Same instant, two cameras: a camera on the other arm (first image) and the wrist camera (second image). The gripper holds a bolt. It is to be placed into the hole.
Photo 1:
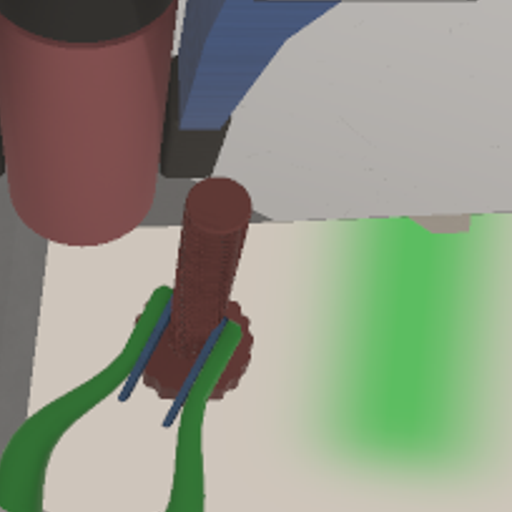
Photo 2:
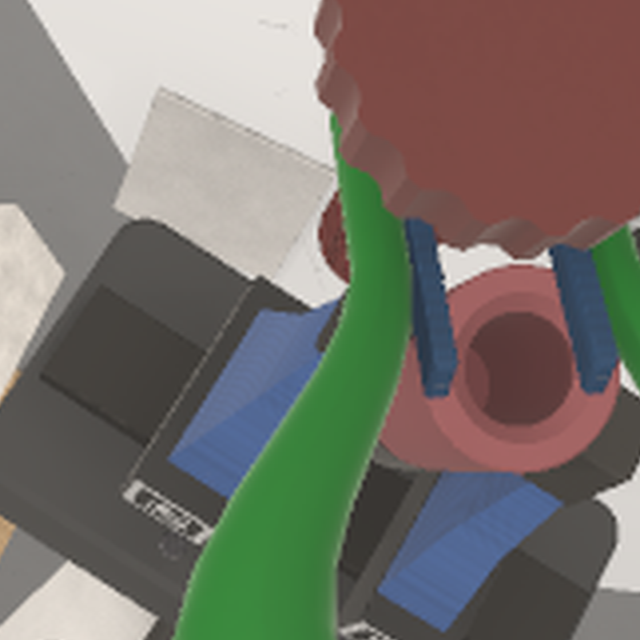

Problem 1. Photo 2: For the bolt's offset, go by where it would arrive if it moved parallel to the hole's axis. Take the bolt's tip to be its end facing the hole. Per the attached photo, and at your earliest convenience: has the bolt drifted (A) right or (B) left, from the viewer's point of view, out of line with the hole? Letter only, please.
B
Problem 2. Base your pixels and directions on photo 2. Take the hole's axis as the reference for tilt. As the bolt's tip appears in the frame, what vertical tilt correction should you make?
Tip tilted up
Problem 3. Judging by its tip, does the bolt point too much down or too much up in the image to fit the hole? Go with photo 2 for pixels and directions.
down
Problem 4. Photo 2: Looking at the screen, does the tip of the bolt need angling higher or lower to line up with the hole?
Higher
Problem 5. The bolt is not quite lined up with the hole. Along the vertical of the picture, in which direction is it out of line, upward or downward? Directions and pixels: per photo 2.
Upward
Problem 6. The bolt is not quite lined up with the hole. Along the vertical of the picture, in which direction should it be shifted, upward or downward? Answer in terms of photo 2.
Downward
